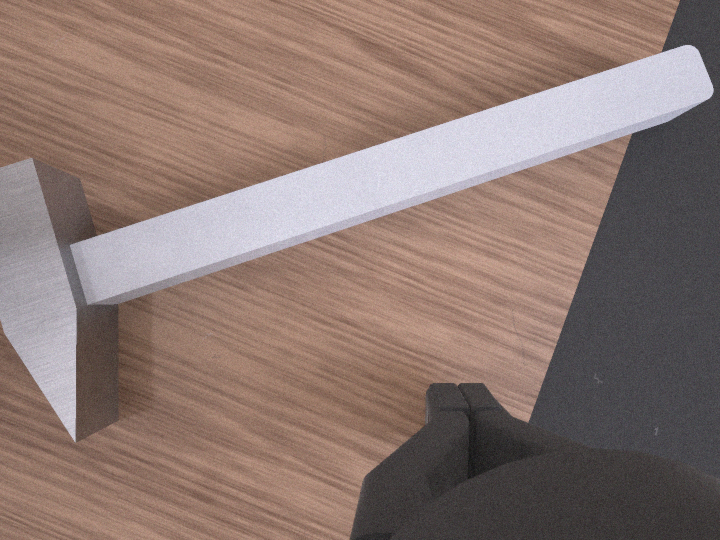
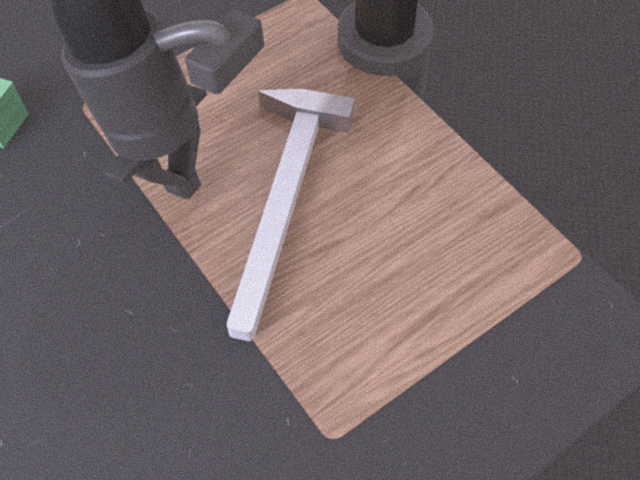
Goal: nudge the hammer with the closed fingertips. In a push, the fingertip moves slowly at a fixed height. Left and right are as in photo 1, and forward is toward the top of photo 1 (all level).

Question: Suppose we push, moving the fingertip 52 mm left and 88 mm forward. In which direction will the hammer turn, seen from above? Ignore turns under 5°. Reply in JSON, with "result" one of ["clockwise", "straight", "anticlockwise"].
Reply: {"result": "anticlockwise"}

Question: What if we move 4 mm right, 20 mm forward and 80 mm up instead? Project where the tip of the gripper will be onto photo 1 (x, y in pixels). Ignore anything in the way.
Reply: (636, 448)

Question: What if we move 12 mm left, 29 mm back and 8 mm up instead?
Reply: (422, 530)

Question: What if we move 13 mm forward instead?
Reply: (454, 379)
